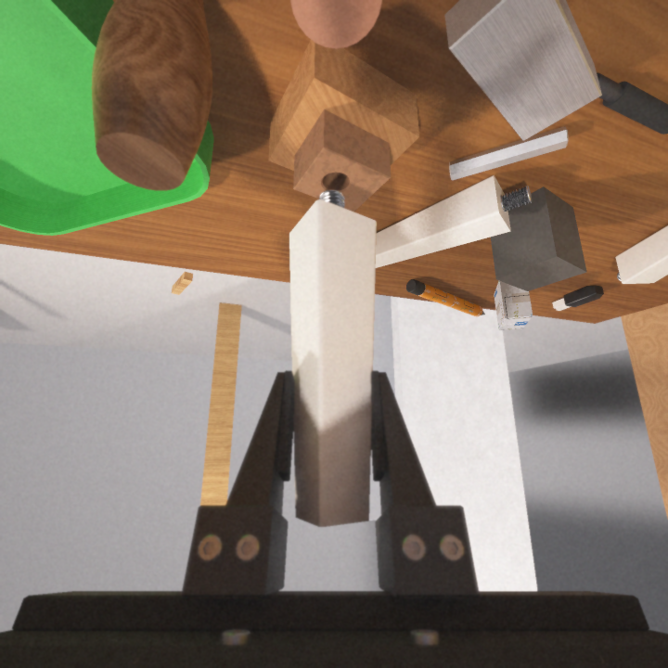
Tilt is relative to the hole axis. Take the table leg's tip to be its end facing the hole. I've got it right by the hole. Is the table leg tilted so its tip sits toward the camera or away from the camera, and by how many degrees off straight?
Tip away from the camera, 2°

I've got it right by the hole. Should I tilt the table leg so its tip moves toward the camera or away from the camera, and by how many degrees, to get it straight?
Tip toward the camera, 2°

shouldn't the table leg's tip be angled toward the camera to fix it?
yes

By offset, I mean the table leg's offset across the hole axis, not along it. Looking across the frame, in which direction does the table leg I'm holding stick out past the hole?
To the left.

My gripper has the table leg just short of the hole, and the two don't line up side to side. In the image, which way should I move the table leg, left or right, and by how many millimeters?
Right, 2 mm

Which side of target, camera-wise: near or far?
Near.
